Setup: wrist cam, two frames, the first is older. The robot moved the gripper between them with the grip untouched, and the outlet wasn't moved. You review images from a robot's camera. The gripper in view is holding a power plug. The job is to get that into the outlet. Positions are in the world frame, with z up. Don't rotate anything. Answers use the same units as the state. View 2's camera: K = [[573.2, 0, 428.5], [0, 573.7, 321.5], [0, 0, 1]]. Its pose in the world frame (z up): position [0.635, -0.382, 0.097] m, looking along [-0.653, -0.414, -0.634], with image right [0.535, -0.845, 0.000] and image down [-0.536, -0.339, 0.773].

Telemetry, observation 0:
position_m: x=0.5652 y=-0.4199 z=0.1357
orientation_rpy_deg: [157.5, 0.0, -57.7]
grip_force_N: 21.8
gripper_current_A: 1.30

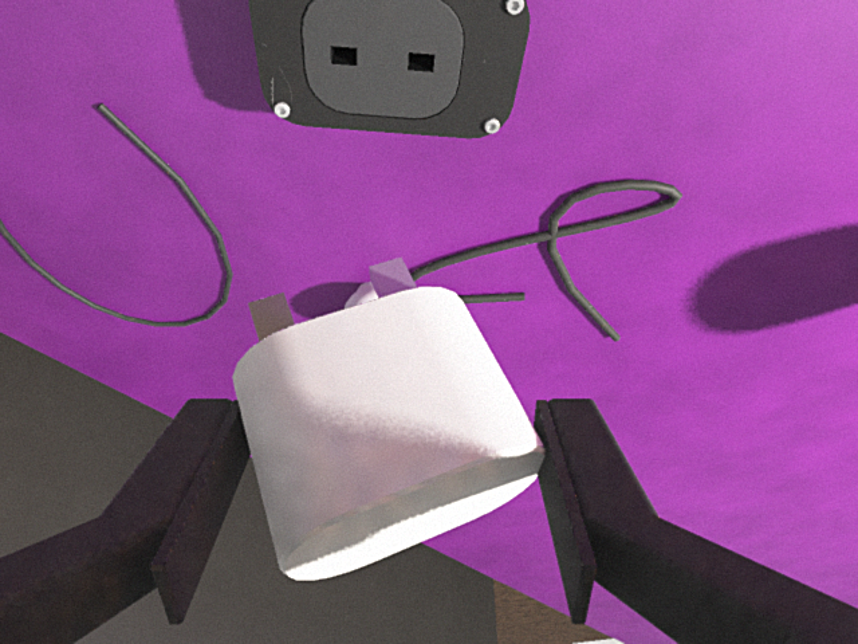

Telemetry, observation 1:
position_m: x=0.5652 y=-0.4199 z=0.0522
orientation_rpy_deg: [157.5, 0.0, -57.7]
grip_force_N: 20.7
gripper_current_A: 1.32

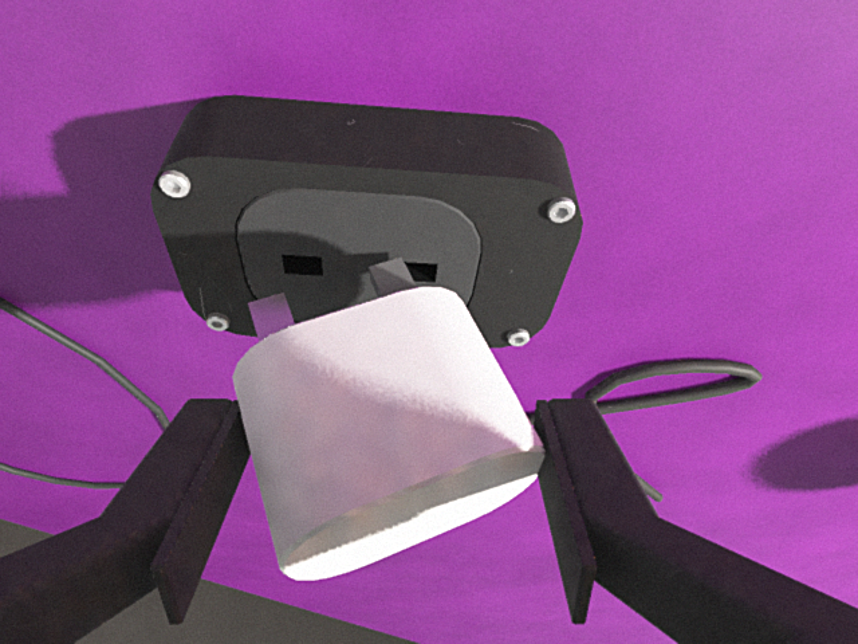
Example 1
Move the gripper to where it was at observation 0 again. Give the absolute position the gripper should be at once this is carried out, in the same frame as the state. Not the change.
x=0.5652 y=-0.4199 z=0.1357
